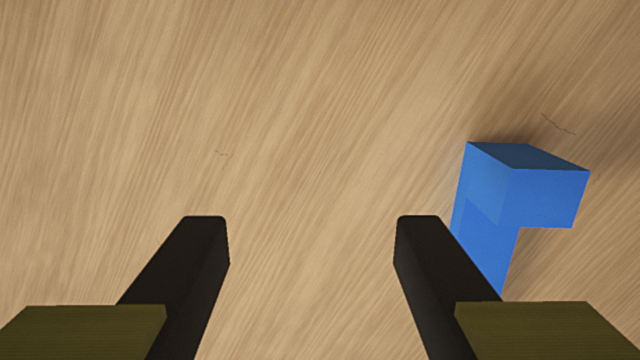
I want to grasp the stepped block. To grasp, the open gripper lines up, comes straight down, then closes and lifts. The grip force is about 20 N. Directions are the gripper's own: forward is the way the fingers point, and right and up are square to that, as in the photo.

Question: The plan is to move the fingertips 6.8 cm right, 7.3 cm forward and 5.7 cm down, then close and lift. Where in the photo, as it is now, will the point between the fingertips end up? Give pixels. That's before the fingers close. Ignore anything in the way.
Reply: (436, 259)

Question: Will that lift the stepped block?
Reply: No.

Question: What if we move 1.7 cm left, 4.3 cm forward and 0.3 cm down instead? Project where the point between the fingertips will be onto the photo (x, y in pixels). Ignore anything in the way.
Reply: (270, 191)

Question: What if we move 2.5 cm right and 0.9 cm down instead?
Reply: (396, 266)

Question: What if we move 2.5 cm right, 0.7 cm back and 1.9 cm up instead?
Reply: (417, 187)
